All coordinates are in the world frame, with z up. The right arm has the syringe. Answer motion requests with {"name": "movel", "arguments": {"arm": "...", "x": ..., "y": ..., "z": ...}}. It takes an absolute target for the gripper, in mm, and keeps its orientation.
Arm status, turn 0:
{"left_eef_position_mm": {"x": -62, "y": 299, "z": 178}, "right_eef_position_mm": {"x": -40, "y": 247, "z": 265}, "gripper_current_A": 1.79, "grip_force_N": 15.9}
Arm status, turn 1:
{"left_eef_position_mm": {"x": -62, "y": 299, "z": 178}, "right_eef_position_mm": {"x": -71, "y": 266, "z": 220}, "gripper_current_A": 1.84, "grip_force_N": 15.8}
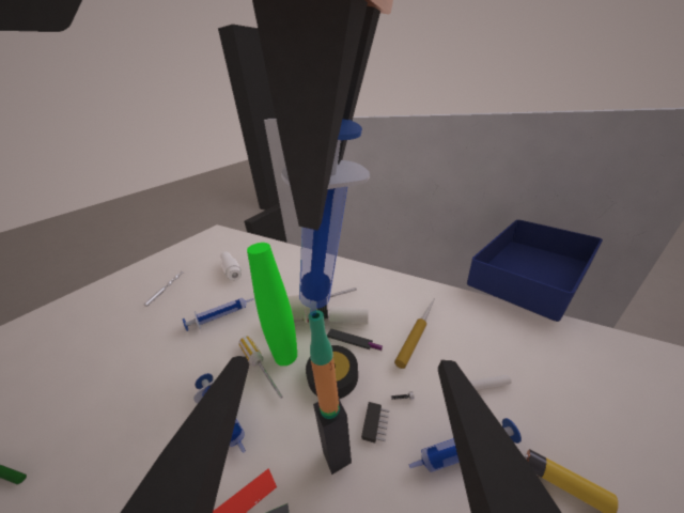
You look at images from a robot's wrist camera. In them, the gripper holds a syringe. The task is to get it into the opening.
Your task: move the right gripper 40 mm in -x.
{"name": "movel", "arguments": {"arm": "right", "x": -111, "y": 266, "z": 220}}
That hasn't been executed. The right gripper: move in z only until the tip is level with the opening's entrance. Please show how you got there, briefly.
Now at {"x": -71, "y": 266, "z": 220}
Move by {"x": 0, "y": 0, "z": -1}
x: -71 + 0 = -71
y: 266 + 0 = 266
z: 220 - 1 = 219
Answer: {"name": "movel", "arguments": {"arm": "right", "x": -71, "y": 266, "z": 219}}
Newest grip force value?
15.8 N
